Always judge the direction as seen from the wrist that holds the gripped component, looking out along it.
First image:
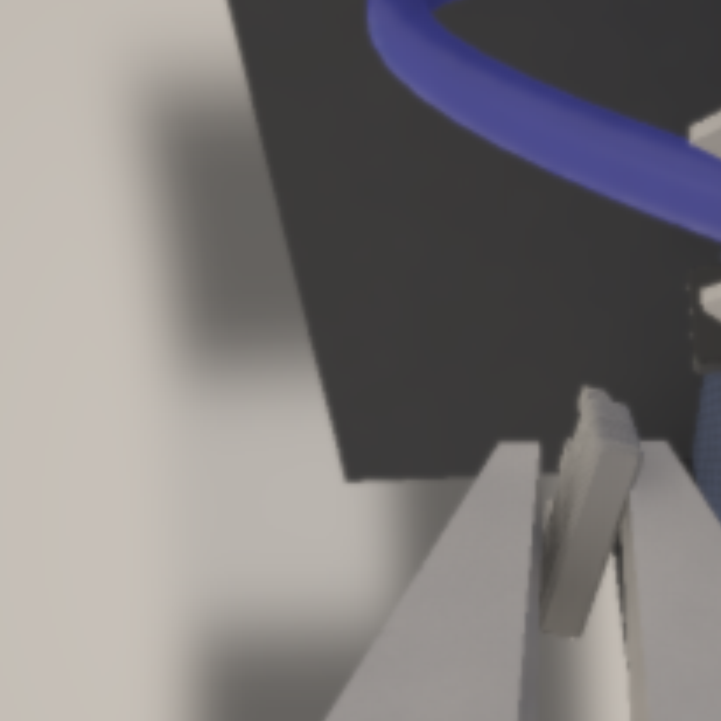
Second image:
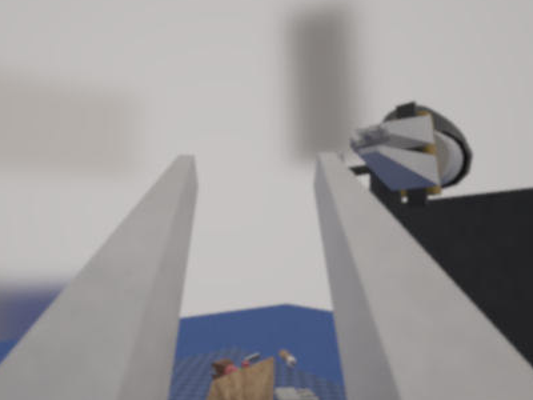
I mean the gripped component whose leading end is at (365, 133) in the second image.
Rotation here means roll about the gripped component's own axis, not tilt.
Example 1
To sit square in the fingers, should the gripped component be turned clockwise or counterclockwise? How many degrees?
Counterclockwise, 17°

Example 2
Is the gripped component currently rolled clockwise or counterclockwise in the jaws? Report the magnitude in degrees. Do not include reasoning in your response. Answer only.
Clockwise, 17°
